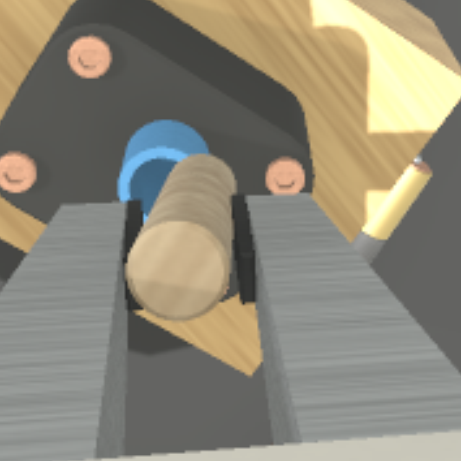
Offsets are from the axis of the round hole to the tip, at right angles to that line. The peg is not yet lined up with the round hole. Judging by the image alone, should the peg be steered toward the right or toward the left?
Toward the left
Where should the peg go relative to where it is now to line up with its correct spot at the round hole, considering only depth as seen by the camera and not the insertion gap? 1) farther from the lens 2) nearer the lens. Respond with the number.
1
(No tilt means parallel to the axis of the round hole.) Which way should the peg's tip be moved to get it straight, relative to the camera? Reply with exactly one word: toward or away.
toward
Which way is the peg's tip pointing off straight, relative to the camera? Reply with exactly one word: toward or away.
away
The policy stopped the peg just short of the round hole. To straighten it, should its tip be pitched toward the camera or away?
Its tip should be pitched toward the camera.
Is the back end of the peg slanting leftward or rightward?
It slants leftward.
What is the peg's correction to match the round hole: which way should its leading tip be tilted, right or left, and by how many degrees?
Left, 2 degrees
